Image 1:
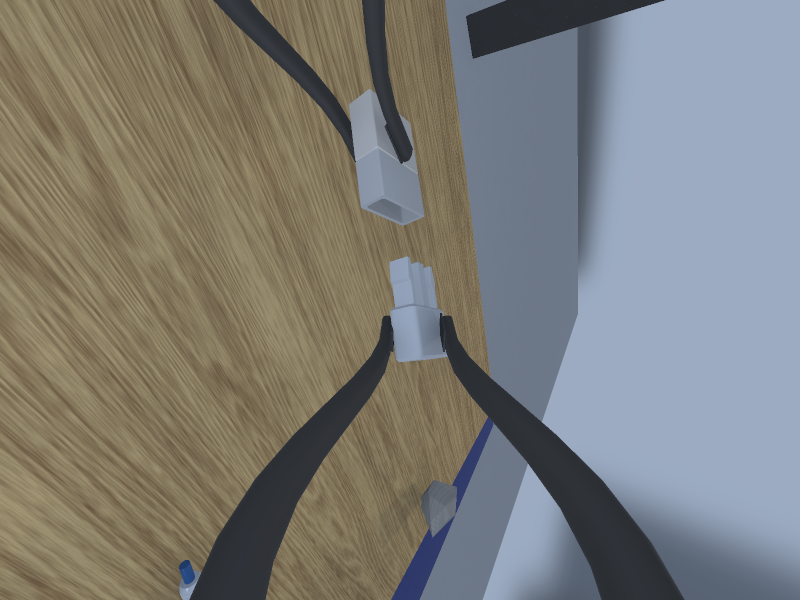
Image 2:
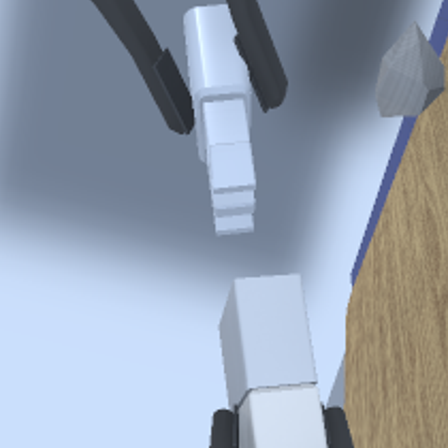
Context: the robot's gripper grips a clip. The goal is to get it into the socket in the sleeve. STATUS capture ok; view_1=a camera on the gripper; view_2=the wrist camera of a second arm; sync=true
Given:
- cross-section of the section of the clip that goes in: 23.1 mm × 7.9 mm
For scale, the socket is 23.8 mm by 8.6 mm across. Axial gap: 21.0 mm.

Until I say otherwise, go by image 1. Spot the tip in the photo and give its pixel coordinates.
(411, 264)
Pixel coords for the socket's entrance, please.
(394, 211)
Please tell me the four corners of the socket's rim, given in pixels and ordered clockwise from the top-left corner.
(365, 207), (383, 197), (420, 216), (403, 223)
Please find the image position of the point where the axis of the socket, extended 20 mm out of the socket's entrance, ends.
(401, 260)
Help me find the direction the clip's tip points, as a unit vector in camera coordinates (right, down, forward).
[-0.13, -0.97, 0.20]
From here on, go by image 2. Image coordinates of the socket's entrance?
(256, 303)
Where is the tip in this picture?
(234, 211)
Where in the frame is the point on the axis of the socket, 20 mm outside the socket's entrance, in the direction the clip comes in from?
(242, 203)
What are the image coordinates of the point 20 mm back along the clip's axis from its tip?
(222, 120)
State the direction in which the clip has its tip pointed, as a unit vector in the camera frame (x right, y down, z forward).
[0.13, 0.97, -0.21]
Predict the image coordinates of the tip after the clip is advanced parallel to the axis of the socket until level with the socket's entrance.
(248, 313)
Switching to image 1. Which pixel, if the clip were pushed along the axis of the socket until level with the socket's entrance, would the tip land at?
(404, 215)
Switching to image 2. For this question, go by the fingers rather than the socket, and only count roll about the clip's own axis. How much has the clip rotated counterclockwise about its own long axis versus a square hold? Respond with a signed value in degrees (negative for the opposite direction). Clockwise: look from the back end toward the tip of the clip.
+29
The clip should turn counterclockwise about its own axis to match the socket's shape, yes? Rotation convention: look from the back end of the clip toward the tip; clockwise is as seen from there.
Yes
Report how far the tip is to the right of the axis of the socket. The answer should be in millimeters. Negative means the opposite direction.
-2
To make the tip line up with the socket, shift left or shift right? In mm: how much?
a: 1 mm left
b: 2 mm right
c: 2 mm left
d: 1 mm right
b
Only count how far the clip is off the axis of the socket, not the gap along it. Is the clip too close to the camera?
No.
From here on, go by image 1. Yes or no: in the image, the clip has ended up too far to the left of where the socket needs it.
No
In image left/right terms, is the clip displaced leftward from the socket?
No
